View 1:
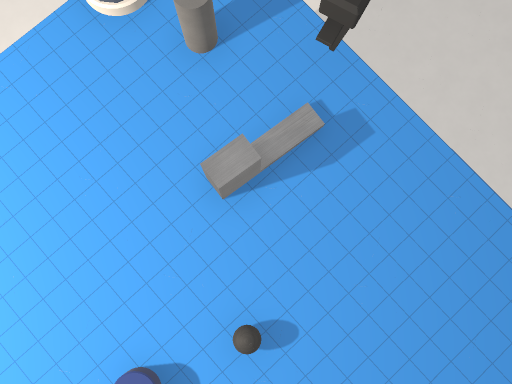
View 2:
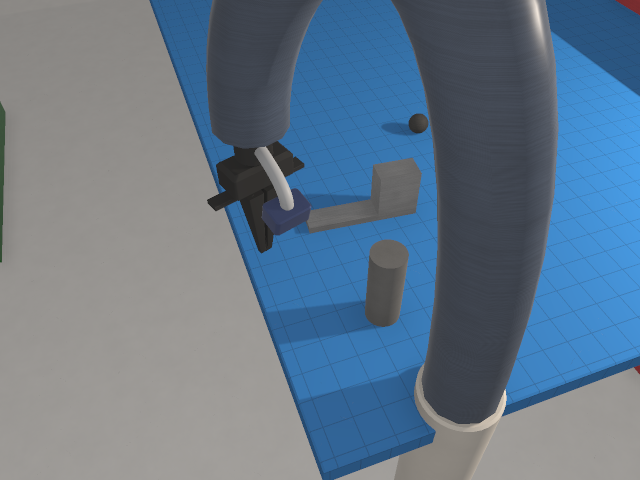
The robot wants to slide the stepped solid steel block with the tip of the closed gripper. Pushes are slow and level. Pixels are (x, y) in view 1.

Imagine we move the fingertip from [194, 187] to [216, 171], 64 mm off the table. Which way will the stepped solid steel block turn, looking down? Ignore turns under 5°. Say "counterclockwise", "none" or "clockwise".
none
